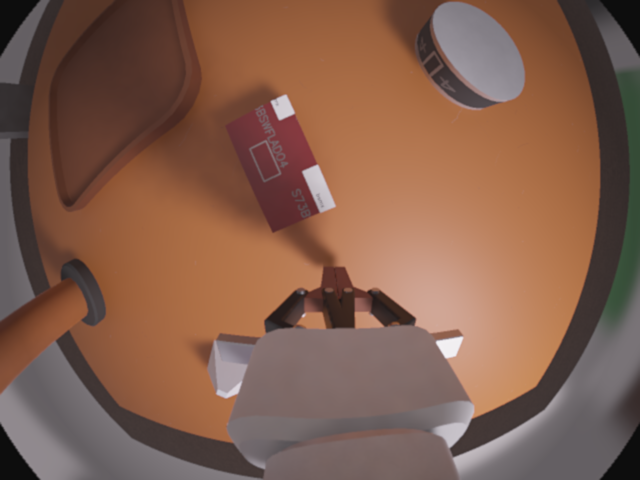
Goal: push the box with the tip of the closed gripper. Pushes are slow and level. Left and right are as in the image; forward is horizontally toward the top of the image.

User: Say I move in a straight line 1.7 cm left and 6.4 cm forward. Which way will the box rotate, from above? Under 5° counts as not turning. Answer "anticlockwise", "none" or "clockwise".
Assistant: anticlockwise

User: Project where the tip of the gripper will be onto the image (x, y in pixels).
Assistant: [308, 180]

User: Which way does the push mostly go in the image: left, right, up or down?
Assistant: up
